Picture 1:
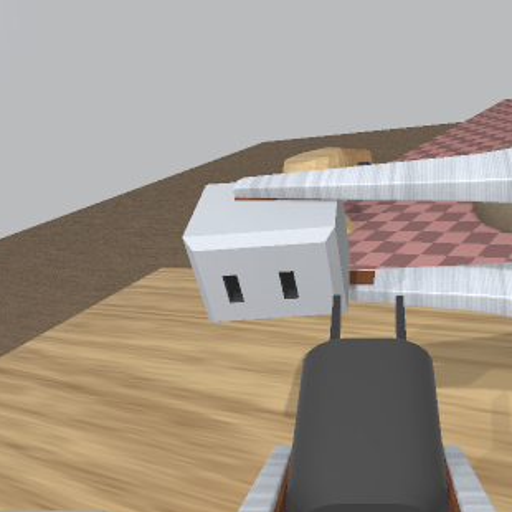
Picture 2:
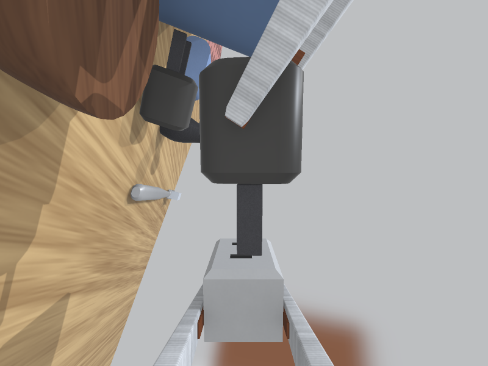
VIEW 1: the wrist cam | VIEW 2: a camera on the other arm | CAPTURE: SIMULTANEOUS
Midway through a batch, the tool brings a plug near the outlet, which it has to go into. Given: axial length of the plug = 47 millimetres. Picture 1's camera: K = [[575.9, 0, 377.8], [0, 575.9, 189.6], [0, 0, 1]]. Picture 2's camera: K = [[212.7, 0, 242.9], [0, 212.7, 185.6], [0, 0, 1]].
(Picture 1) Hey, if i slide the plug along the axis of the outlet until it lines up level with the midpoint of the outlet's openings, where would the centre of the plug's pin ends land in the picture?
[368, 269]

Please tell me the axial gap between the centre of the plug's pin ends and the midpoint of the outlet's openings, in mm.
11

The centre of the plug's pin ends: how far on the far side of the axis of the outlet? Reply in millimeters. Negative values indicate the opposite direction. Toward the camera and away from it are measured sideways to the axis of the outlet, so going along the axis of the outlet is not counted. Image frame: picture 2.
-25

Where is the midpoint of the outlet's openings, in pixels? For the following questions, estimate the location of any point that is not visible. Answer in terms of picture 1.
[261, 287]

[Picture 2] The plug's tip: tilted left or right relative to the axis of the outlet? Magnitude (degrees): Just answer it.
0°

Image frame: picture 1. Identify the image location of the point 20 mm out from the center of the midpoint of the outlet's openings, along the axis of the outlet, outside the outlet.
[244, 355]

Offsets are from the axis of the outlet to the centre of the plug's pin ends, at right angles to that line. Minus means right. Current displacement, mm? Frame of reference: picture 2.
-3 mm

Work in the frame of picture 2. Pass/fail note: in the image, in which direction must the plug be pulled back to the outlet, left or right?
Left

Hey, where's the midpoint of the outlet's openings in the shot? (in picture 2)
[241, 249]

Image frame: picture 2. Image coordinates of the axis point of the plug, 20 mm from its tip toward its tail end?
[251, 174]

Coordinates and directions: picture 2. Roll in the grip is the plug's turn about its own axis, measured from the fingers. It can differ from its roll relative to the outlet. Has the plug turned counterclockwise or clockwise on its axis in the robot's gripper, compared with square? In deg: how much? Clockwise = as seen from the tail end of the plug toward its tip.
0°

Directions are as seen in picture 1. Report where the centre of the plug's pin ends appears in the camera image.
[368, 305]

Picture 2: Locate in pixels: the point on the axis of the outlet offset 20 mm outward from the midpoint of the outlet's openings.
[241, 200]

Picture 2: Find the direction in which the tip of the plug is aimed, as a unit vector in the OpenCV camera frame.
[0.00, 1.00, 0.10]

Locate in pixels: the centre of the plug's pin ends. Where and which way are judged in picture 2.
[250, 245]

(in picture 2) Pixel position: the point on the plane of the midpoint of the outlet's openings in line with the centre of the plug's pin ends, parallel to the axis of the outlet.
[250, 283]

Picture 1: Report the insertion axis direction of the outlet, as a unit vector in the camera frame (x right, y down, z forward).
[-0.01, -0.54, 0.84]

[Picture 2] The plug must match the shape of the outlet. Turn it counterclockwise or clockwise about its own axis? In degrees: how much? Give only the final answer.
5° counterclockwise

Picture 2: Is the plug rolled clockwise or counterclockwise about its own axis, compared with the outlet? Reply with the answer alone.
Clockwise

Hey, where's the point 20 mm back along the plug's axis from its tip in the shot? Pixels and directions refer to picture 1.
[367, 385]
